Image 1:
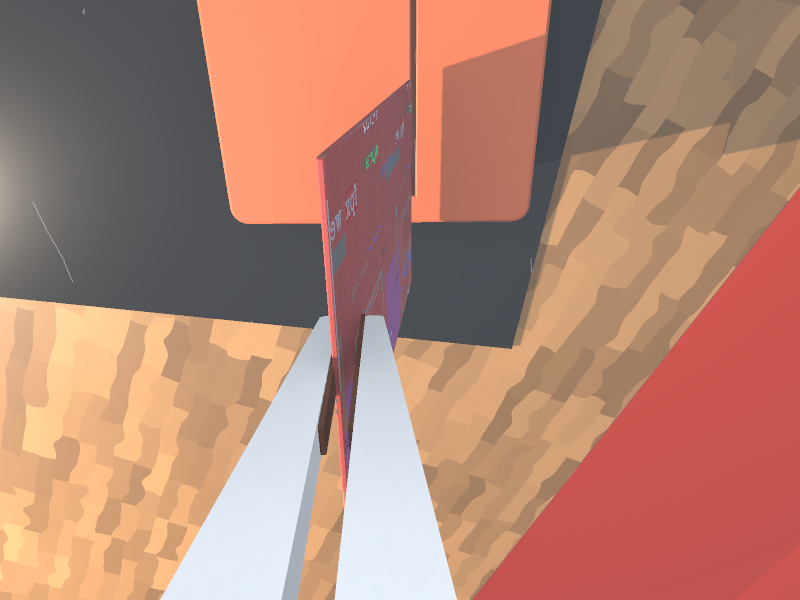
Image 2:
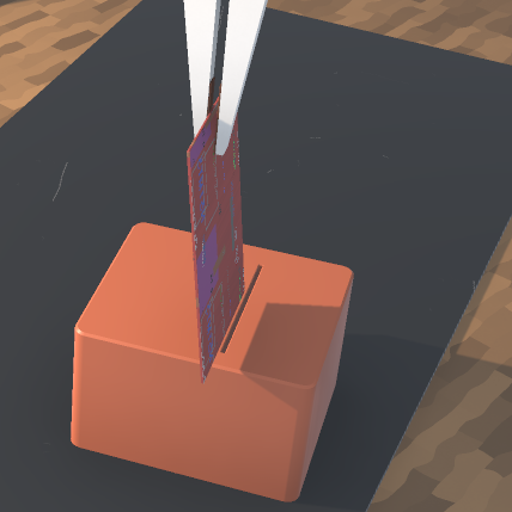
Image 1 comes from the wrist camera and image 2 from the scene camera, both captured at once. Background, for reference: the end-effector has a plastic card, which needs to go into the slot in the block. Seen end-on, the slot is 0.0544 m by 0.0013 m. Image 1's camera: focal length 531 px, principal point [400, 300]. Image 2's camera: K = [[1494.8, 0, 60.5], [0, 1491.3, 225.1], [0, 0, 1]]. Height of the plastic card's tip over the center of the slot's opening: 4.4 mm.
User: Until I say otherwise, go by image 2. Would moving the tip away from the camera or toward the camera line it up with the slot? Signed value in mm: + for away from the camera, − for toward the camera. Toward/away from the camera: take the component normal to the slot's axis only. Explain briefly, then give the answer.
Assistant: Tip at [223, 335], slot at [242, 306]
Gap along the axis ≈ 4.4 mm
Pushed straight in, it lands at [222, 345]
Its miss has a component of 41.2 px toward the camera
Scale that way ≈ 1.76 px/mm
Offset = 41.2 / 1.76 = 23.4 mm
Final answer: 23.4

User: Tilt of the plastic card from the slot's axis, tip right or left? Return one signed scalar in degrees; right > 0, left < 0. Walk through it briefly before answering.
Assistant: Tip at [223, 335]
50 mm back along its center line: [217, 209]
If it were straight, that would be at [237, 212]
The difference has a component of 20.2 px left
At about 3.15 px/mm, that's 20.2 / 3.15 = 6.4 mm
Its back end leans asin(6.4 / 50) = 7° that way, so its tip points right
Final answer: 7

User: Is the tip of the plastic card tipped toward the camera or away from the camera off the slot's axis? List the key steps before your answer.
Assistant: If it were straight, the plastic card would be seen about 52° from end-on
It's seen about 54° from end-on
Its back end leans 54 - 52 = 2° away from the camera, so its tip points toward the camera
Final answer: Toward

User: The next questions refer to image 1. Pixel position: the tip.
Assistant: [410, 188]

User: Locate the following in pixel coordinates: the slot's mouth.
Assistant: [413, 91]

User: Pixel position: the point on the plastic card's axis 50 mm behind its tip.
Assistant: [381, 262]

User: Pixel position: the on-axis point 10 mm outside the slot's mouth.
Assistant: [414, 96]

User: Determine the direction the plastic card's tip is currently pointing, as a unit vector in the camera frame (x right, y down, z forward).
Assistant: [0.12, -0.46, 0.88]

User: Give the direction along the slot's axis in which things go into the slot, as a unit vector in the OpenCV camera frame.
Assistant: [-0.01, -0.46, 0.89]

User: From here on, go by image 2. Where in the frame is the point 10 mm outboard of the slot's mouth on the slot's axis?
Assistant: [245, 283]

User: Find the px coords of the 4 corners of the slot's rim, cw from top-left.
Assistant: [258, 265], [262, 266], [225, 350], [221, 350]

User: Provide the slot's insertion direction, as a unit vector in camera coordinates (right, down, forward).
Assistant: [-0.02, 0.83, 0.56]

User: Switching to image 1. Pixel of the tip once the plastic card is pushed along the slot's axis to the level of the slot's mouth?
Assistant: [409, 184]

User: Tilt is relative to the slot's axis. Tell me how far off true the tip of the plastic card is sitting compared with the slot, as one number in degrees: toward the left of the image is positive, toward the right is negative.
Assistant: -8°

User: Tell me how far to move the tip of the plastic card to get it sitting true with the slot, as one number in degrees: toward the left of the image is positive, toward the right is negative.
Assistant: 8°
